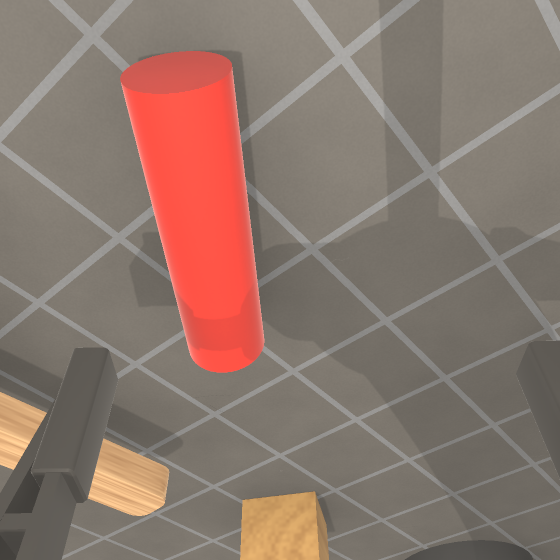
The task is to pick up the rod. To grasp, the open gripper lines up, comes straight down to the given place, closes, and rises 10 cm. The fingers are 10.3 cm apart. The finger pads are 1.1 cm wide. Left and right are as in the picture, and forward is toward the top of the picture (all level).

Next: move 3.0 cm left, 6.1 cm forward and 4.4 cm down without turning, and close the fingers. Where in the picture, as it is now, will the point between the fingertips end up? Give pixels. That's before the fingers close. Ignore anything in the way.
(193, 54)

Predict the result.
It's held firmly, and lifts cleanly.

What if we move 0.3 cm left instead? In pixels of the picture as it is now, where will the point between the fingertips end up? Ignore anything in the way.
(305, 361)

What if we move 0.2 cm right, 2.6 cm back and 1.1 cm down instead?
(318, 389)

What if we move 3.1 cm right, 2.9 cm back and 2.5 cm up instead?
(439, 512)

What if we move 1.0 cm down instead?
(315, 332)

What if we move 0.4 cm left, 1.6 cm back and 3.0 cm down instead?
(296, 319)

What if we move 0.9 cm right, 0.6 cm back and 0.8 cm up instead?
(354, 403)
